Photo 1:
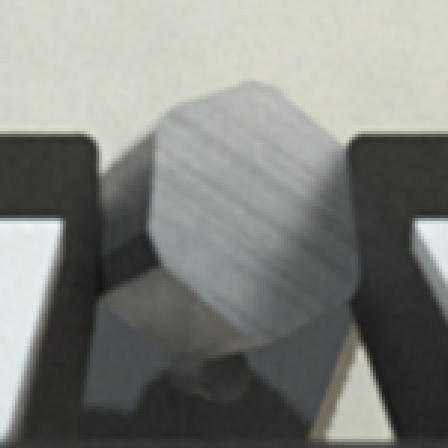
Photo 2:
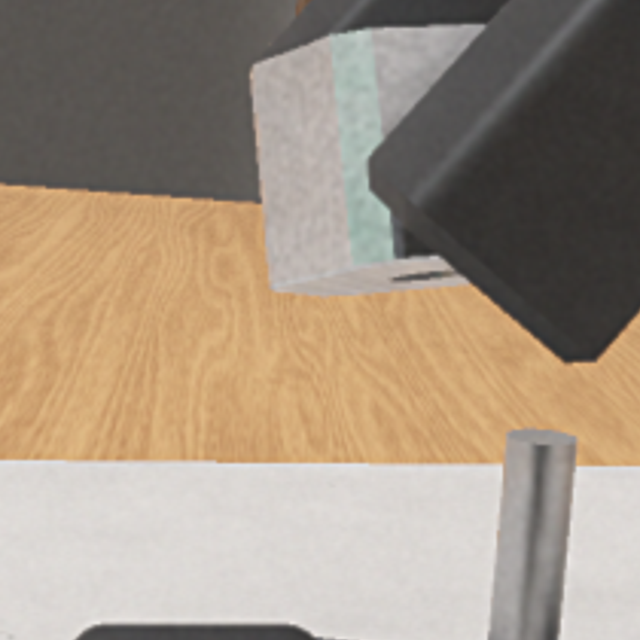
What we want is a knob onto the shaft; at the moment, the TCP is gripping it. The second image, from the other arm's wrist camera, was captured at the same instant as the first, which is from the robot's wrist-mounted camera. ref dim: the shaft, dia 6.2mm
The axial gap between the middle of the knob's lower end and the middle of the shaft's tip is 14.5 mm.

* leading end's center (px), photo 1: (186, 239)
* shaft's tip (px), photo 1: (225, 373)
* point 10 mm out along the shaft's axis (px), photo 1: (244, 375)
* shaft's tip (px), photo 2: (542, 436)
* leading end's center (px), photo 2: (430, 275)
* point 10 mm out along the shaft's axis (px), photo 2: (553, 321)
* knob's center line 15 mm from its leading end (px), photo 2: (410, 88)
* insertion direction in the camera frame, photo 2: [-0.09, 0.99, 0.06]
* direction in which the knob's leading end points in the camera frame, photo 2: [0.12, 0.98, -0.13]
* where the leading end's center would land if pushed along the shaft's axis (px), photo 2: (414, 457)
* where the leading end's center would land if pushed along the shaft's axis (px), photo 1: (167, 252)
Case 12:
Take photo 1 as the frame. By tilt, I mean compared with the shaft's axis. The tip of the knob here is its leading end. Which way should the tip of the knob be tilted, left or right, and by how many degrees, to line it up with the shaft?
Right, 15 degrees
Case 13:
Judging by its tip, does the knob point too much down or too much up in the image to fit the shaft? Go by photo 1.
down
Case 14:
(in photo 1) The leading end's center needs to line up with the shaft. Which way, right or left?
right
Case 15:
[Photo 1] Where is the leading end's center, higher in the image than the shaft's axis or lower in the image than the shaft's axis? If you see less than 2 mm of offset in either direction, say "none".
higher
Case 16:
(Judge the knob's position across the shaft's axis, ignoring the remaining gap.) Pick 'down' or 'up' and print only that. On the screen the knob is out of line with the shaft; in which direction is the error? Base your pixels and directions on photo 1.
up
